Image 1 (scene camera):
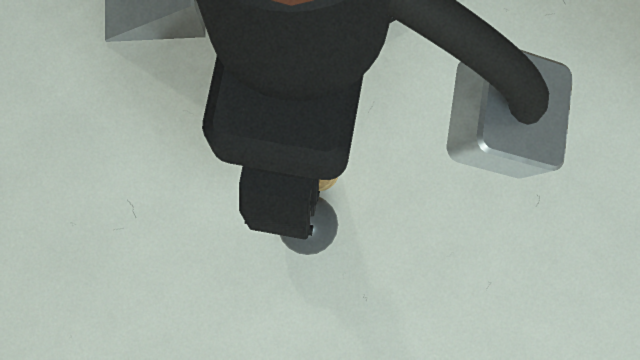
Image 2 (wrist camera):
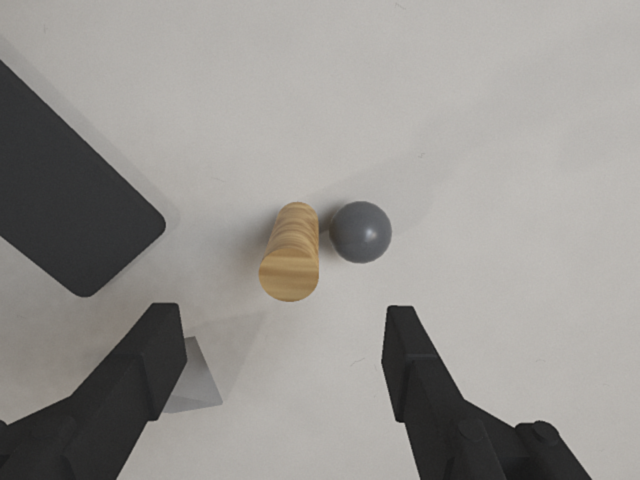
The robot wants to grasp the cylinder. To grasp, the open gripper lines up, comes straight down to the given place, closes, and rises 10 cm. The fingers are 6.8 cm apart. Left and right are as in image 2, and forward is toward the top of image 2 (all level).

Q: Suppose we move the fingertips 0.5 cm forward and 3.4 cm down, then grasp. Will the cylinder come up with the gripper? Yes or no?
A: Yes

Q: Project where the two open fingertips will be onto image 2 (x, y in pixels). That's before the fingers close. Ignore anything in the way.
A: (211, 274) and (370, 276)

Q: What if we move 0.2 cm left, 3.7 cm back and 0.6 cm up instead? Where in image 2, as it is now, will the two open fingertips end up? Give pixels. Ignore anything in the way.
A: (187, 427) and (373, 428)
